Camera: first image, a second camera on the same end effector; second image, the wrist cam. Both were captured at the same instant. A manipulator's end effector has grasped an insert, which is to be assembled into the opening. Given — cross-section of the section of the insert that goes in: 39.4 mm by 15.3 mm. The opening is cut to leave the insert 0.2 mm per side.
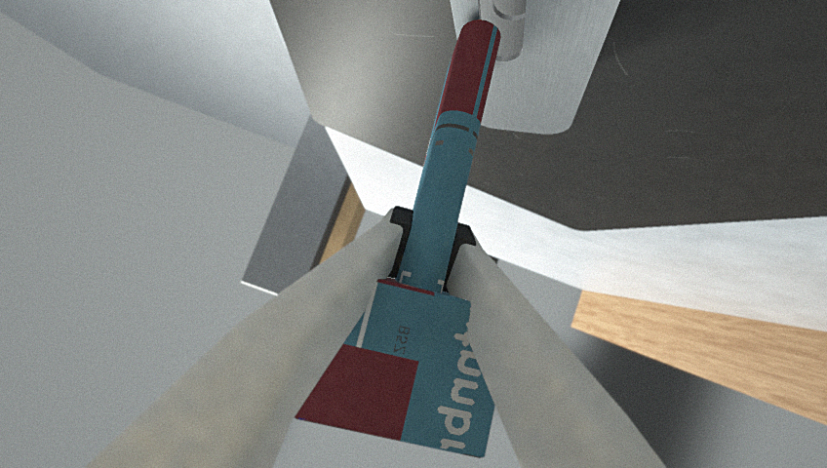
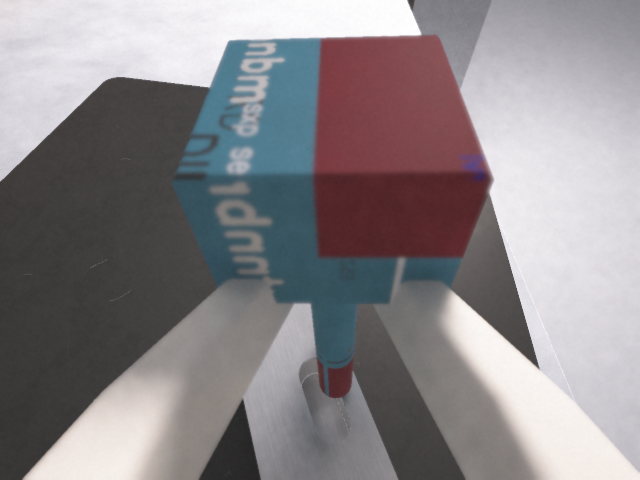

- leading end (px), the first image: (472, 53)
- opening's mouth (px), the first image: (501, 23)
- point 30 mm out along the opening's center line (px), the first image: (482, 100)
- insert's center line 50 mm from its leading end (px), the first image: (444, 167)
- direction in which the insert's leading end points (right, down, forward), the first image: [0.24, -0.96, 0.12]
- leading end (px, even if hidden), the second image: (335, 357)
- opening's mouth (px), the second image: (323, 397)
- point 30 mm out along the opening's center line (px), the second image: (321, 372)
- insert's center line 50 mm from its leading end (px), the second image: (334, 305)
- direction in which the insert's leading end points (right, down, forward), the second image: [0.04, 0.64, 0.77]
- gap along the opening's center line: 0.2 mm
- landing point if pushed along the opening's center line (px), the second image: (335, 357)
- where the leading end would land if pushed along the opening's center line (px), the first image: (472, 52)
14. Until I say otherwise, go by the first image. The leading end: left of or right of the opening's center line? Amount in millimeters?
left, 8.1 mm
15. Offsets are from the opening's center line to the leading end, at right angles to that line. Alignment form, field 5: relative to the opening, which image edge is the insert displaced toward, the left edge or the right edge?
Left edge
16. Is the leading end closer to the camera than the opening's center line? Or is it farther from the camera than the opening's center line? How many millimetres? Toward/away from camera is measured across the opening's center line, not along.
farther, 18.0 mm
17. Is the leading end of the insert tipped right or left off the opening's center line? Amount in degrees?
left, 0.5°
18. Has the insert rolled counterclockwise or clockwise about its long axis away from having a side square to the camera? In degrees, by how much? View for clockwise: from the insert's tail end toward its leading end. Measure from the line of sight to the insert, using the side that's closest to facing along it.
clockwise, 6.5°
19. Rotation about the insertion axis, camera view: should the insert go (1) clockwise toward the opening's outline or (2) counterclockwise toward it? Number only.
2
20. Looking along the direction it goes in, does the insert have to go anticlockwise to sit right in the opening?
Yes
